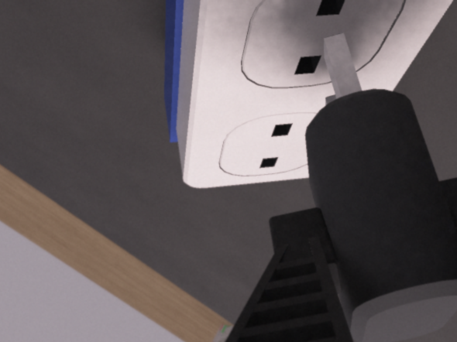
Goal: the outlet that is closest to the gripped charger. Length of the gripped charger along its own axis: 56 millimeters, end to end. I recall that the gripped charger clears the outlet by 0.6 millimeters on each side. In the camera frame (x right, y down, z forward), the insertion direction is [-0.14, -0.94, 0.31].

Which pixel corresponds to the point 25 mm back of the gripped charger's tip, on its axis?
[363, 175]
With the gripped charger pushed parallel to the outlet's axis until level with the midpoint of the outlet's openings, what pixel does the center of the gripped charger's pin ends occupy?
[324, 37]
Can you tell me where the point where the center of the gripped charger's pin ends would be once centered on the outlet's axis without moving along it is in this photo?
[327, 73]
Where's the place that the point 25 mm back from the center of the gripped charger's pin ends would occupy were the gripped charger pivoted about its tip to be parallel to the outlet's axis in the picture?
[357, 179]
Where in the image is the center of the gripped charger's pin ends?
[333, 74]
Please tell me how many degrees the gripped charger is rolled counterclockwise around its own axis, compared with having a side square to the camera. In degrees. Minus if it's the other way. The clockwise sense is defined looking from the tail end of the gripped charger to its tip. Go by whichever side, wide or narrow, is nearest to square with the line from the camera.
-9
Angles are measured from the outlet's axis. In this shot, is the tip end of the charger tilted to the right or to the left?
It's tilted to the left.
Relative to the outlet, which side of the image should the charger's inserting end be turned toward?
Right
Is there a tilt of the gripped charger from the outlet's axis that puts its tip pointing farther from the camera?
yes
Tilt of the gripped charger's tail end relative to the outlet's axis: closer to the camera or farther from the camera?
closer
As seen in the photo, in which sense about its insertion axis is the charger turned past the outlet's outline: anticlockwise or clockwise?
anticlockwise
